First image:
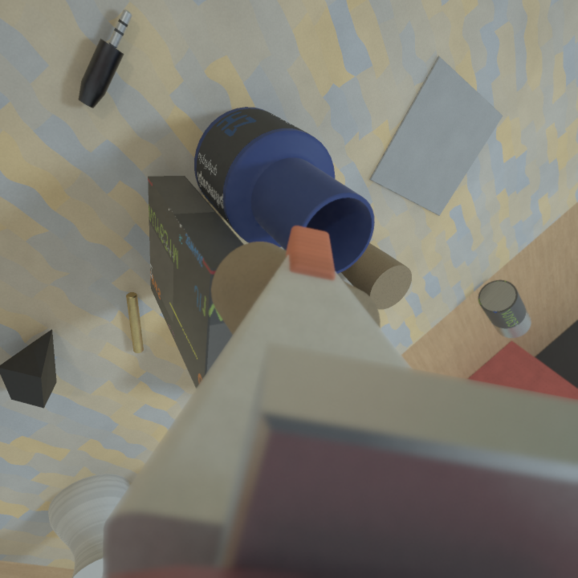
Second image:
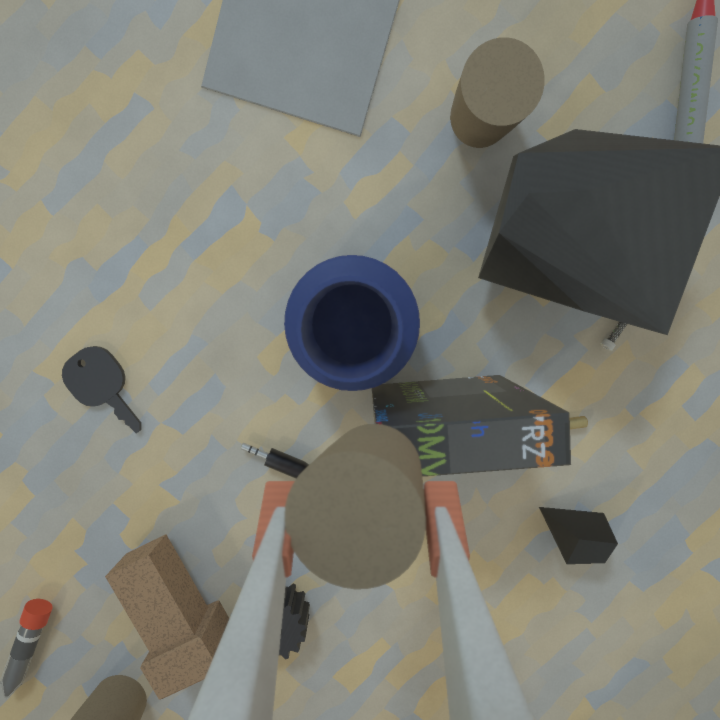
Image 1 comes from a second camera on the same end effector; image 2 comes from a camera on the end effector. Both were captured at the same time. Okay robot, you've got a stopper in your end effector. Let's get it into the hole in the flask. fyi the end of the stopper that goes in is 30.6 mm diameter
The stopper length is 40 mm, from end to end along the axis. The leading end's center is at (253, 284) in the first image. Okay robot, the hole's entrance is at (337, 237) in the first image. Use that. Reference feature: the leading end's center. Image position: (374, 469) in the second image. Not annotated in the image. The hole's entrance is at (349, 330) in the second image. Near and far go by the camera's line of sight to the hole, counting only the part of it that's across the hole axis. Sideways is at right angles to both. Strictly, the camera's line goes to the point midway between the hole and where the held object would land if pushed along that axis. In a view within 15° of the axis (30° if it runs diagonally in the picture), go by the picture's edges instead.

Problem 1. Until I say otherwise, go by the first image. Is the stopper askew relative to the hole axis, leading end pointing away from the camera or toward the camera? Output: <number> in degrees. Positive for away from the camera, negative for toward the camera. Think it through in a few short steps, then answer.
Leading end at (253, 284)
10 mm back along its center line: (268, 297)
If it were straight, that would be at (267, 302)
The difference has a component of 2.0 px toward the camera
At about 2.52 px/mm, that's 2.0 / 2.52 = 0.8 mm
Its tail end leans asin(0.8 / 10) = 5° that way, so its leading end points away from the camera
=> 5
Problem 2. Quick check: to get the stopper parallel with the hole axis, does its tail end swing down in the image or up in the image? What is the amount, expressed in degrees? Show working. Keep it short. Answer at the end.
Leading end at (253, 284)
10 mm back along its center line: (268, 297)
If it were straight, that would be at (267, 302)
The difference has a component of 4.1 px up in the image
At about 3.4 px/mm, that's 4.1 / 3.4 = 1.2 mm
Its tail end leans asin(1.2 / 10) = 7° that way, so its leading end points down in the image
=> Down, 7°
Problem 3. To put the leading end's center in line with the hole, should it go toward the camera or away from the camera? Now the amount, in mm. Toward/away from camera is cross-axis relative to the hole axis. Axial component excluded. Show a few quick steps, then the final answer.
Leading end at (253, 284), hole at (337, 237)
Gap along the axis ≈ 16.9 mm
Pushed straight in, it lands at (233, 258)
Its miss has a component of 59.0 px toward the camera
Scale that way ≈ 2.16 px/mm
Offset = 59.0 / 2.16 = 27.3 mm
=> Away, 27.3 mm
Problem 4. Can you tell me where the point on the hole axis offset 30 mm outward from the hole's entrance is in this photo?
(386, 277)
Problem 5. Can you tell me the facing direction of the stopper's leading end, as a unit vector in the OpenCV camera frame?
[-0.50, -0.40, 0.77]
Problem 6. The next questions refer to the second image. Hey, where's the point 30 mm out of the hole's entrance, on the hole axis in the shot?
(347, 336)
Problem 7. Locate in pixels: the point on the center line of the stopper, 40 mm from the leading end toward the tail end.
(353, 520)
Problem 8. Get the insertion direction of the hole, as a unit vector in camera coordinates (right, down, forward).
[0.00, -0.12, 0.99]
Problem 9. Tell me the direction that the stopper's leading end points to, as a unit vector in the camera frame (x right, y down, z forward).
[0.14, -0.11, 0.98]
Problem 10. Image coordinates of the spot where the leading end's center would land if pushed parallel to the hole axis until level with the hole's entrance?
(373, 453)
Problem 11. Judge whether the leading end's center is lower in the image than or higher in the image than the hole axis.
Lower
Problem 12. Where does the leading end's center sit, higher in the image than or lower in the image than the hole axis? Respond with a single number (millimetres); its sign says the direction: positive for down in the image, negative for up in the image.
40.8
